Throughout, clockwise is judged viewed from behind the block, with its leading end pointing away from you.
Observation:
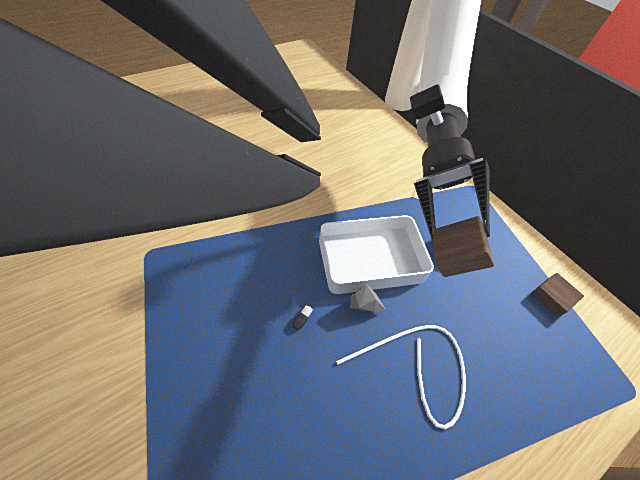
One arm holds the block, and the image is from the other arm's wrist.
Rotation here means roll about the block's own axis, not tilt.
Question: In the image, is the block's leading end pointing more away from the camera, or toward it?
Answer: Toward
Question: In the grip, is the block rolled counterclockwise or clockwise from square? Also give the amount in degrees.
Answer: Clockwise, 4°
